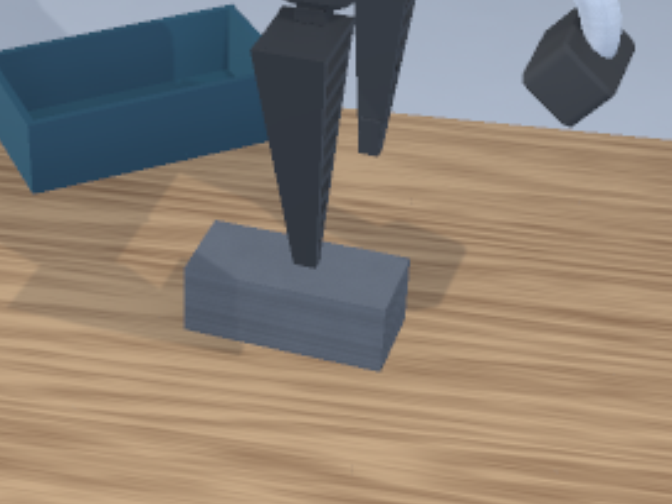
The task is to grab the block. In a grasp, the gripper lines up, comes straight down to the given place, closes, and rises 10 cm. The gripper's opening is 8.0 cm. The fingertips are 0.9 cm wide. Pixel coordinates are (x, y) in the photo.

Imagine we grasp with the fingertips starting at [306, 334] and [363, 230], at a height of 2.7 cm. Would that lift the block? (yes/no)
yes
